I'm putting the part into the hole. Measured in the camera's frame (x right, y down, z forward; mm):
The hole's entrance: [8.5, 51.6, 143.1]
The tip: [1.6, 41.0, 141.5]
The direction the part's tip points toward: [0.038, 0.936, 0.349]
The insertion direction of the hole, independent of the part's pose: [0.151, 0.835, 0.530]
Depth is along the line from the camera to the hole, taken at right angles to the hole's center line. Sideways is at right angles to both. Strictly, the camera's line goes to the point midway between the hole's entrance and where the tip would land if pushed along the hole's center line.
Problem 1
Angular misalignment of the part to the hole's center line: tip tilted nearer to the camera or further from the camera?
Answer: Nearer
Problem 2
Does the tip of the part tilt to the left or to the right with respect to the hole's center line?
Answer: Left
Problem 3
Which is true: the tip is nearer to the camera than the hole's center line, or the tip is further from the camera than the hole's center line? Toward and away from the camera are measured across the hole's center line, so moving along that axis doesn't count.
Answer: Further
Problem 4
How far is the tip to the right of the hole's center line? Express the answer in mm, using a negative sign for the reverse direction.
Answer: -4.7
